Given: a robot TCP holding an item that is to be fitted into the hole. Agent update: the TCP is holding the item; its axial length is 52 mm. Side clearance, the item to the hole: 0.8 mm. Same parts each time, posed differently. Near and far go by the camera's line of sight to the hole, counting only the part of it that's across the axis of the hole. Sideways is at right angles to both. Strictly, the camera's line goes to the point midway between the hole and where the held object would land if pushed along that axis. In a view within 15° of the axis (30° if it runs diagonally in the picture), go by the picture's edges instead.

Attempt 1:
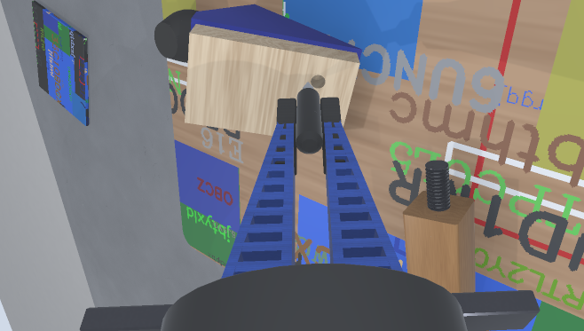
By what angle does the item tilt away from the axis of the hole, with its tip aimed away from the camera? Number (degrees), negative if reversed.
0
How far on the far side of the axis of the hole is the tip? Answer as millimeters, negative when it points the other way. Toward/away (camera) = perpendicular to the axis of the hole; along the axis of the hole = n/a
0
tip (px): (307, 82)
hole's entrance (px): (318, 81)
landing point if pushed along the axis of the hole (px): (307, 82)
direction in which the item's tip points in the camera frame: [-0.04, -0.50, 0.87]

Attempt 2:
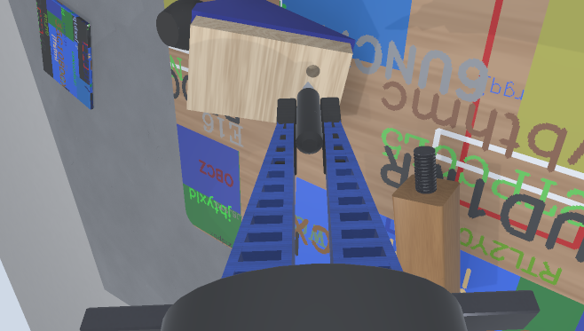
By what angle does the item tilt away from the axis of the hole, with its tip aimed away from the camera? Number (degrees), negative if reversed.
3
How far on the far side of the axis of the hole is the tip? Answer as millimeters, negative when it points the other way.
0
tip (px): (307, 82)
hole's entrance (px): (313, 71)
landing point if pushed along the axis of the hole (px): (307, 71)
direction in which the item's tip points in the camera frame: [-0.04, -0.50, 0.87]

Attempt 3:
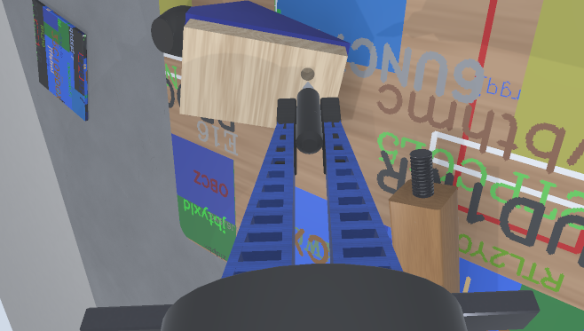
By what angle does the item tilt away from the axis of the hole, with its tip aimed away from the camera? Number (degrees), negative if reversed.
0
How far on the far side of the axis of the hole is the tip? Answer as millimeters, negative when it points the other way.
0
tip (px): (307, 82)
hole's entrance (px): (307, 74)
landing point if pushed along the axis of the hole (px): (307, 74)
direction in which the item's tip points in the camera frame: [-0.04, -0.50, 0.87]

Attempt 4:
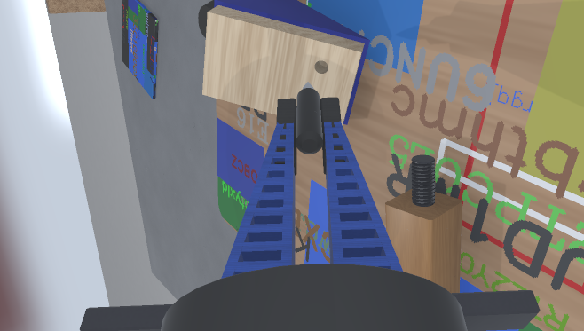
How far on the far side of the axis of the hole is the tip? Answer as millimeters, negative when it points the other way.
4
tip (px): (307, 82)
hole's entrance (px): (321, 67)
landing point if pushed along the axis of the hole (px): (313, 72)
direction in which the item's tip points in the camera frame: [-0.04, -0.50, 0.87]

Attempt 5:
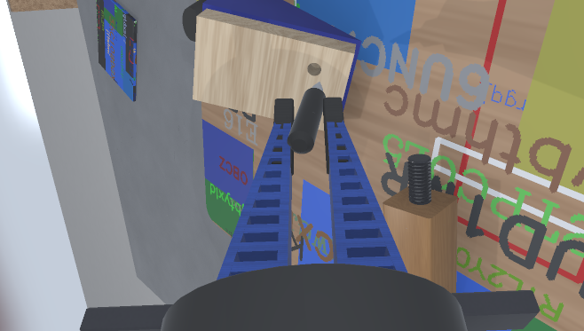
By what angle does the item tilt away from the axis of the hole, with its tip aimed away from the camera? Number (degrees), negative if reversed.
0
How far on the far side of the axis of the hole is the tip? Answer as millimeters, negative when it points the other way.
1
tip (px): (319, 82)
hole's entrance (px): (314, 69)
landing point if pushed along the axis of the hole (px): (322, 73)
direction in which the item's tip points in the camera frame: [0.12, -0.50, 0.86]

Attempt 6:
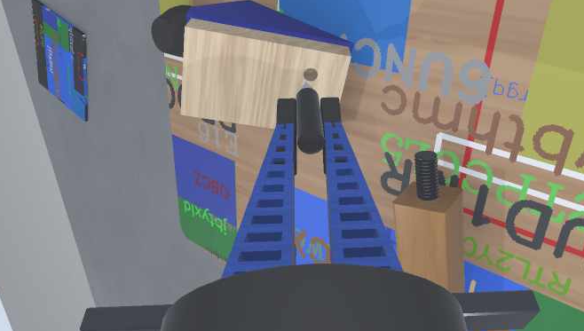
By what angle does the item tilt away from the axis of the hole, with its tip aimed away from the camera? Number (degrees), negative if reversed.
0
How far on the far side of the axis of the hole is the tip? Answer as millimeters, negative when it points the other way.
1
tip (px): (306, 82)
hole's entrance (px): (310, 74)
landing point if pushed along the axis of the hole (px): (306, 76)
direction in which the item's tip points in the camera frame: [-0.07, -0.50, 0.86]

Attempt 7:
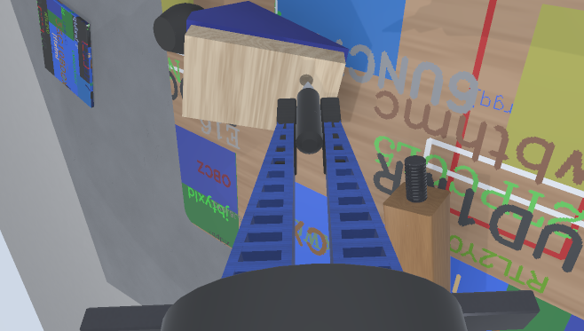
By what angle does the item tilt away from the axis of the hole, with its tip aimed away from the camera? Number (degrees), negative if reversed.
4
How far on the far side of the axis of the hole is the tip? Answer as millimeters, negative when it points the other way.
-5
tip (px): (307, 82)
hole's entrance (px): (306, 80)
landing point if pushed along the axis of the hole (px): (307, 70)
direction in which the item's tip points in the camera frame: [-0.04, -0.50, 0.87]

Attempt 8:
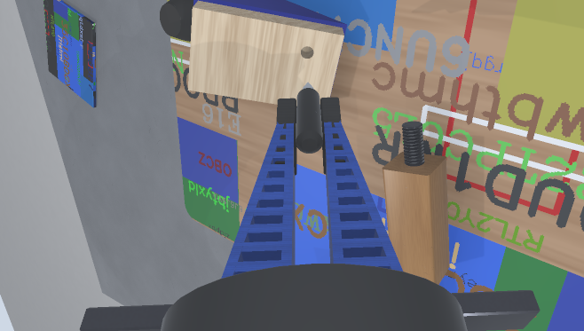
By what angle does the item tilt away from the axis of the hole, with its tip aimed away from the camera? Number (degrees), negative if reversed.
0
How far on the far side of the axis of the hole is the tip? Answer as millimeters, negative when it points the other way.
4
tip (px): (307, 83)
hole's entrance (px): (307, 52)
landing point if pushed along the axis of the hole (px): (307, 59)
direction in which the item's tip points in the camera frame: [-0.04, -0.49, 0.87]
